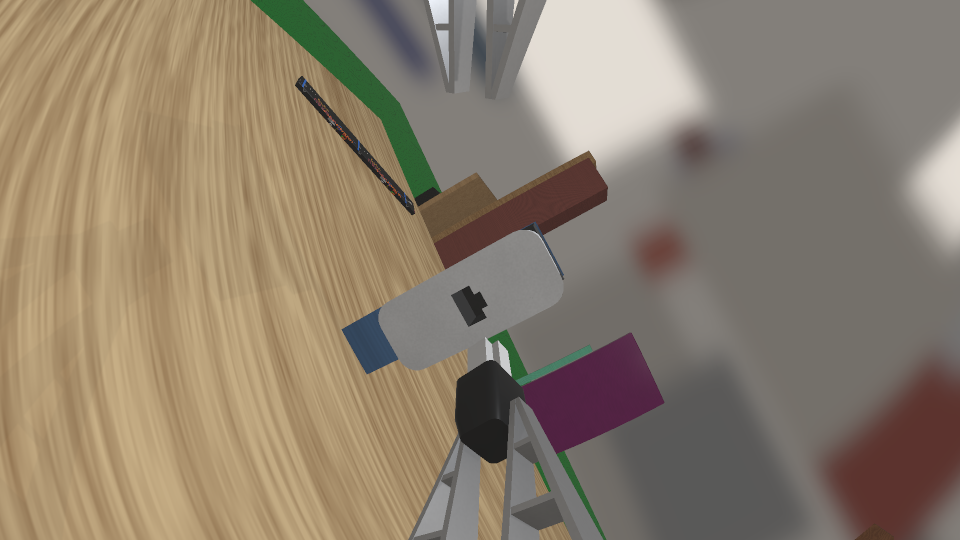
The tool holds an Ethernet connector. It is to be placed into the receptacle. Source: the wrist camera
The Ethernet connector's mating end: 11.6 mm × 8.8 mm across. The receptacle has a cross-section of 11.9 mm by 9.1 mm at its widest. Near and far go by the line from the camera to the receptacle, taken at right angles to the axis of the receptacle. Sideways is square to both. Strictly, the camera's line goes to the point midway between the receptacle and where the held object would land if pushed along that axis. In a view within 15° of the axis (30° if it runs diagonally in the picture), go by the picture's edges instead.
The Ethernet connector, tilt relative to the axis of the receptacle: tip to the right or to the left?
Left

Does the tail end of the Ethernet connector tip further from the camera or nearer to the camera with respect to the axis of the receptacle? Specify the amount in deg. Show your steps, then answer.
Tip at [488, 354]
30 mm back along its center line: [493, 425]
If it were straight, that would be at [470, 396]
The difference has a component of 17.0 px further from the camera
At about 3.77 px/mm, that's 17.0 / 3.77 = 4.5 mm
Its tail end leans asin(4.5 / 30) = 9° that way, so its tip points nearer to the camera
Answer: 9° further

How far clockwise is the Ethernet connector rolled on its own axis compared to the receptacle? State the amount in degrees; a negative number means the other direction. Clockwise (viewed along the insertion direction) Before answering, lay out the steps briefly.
Across its tip, its midline runs from [476, 362] to [499, 347]
Matched to the receptacle, that would run from [475, 360] to [501, 348]
So it's rolled about 8° anticlockwise
Answer: -8

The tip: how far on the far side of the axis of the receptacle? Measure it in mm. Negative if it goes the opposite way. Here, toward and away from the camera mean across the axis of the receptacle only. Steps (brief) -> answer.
Tip at [488, 354], receptacle at [468, 306]
Gap along the axis ≈ 9.8 mm
Pushed straight in, it lands at [492, 345]
Its miss has a component of 20.5 px further from the camera
Scale that way ≈ 2.94 px/mm
Offset = 20.5 / 2.94 = 7.0 mm
Answer: 7.0
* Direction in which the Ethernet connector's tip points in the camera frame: [-0.02, -0.38, 0.93]
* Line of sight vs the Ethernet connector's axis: 35°
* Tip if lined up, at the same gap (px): [462, 312]
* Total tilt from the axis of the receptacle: 19°
